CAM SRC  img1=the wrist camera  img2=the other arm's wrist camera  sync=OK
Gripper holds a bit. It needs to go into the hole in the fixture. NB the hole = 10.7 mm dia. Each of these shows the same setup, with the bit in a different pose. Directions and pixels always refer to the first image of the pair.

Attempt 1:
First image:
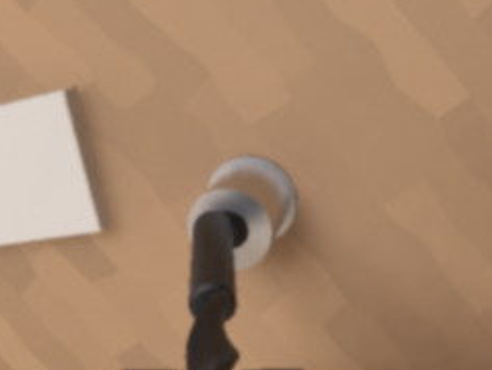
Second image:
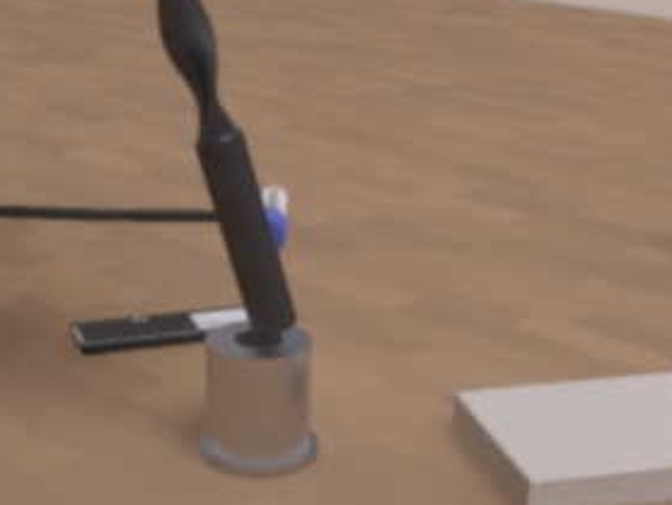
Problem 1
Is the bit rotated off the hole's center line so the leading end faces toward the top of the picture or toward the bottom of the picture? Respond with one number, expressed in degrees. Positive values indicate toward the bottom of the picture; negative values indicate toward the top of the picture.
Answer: -1.7
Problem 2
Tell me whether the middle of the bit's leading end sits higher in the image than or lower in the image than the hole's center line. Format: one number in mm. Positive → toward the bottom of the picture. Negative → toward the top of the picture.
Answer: -1.4
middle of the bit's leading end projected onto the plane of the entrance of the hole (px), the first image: x=215, y=223

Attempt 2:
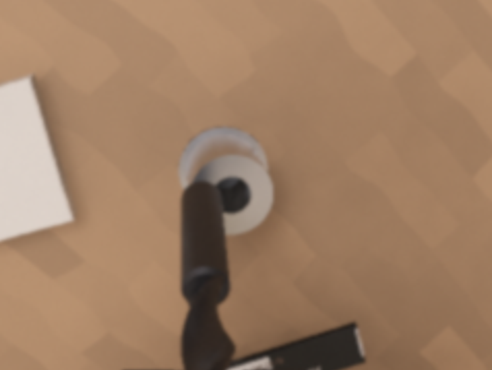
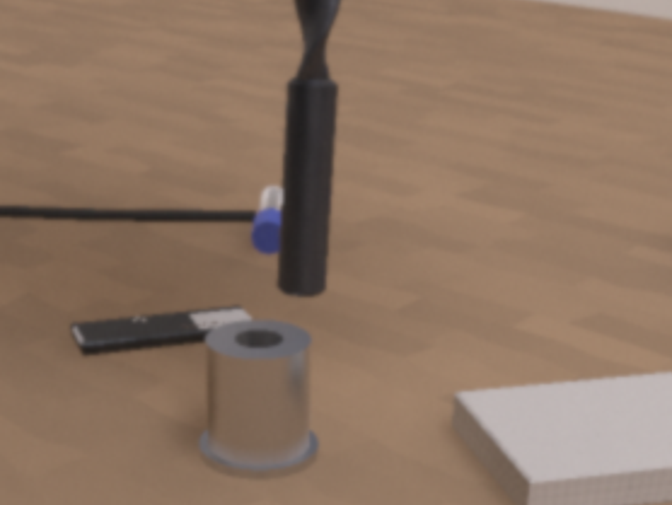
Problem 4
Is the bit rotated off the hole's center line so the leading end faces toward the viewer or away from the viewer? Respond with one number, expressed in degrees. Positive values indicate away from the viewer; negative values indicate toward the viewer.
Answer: -7.6
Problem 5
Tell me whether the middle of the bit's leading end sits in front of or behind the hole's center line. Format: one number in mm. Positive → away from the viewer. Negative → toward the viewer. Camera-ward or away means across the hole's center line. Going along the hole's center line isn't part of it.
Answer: -5.5
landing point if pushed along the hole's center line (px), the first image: x=198, y=184

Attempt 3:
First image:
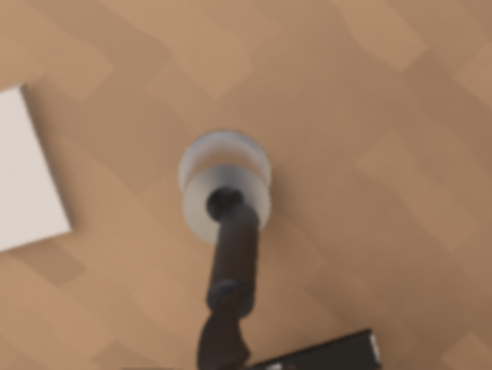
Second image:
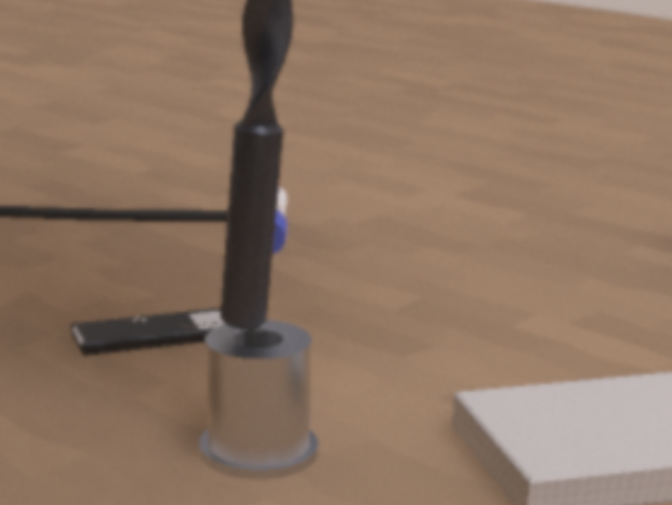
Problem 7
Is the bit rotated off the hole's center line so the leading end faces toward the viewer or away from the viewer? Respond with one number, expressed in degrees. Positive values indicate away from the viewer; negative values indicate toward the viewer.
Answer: -1.2
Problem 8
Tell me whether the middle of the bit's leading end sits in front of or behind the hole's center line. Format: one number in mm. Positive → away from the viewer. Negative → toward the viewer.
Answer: +3.3
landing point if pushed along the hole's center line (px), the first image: x=240, y=216

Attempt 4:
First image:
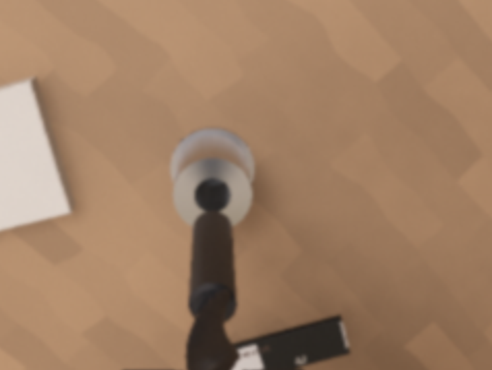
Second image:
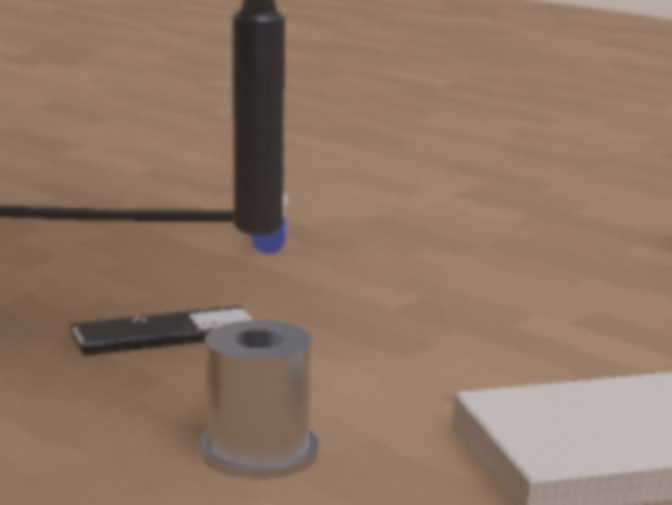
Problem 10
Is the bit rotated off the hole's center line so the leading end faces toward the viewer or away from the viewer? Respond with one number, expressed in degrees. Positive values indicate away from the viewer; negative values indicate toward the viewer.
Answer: 0.0
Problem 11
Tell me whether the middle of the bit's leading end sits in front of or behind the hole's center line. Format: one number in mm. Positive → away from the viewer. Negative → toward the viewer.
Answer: 0.0
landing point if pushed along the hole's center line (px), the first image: x=212, y=195

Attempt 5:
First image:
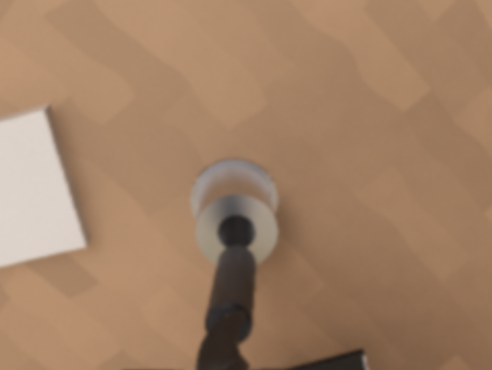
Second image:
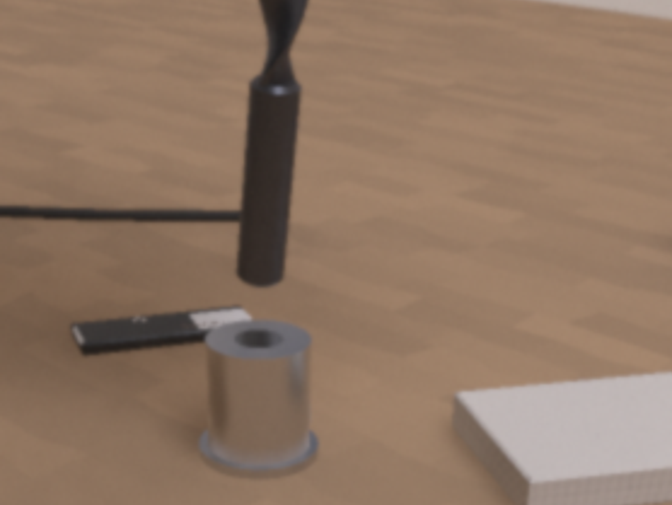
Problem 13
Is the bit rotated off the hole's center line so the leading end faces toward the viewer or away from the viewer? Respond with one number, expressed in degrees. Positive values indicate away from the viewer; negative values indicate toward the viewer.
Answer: +7.4
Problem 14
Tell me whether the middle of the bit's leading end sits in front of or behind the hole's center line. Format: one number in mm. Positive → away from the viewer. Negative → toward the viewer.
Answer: +3.3
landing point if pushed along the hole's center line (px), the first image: x=235, y=243

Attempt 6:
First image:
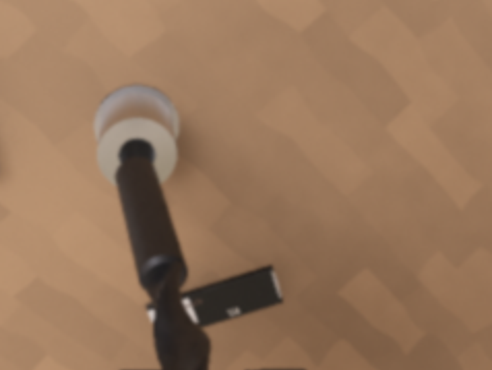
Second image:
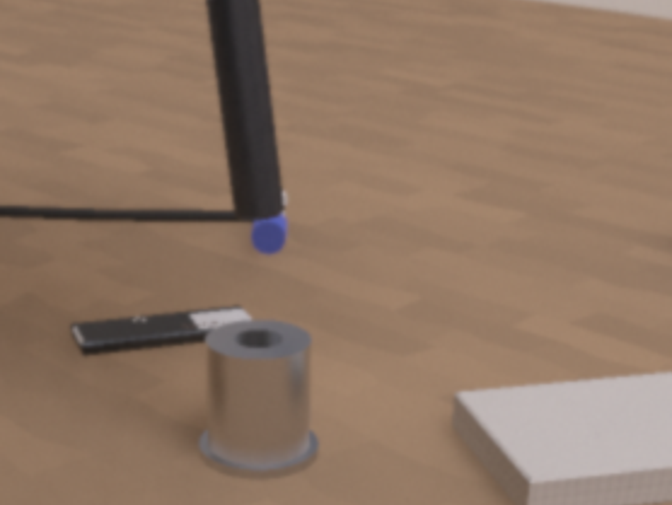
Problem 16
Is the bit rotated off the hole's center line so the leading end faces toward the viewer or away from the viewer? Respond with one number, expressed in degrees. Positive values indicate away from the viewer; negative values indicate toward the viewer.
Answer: -6.6
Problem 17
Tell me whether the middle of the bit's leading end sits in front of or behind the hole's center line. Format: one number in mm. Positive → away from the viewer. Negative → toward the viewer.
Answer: -6.9
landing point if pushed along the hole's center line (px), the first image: x=134, y=132
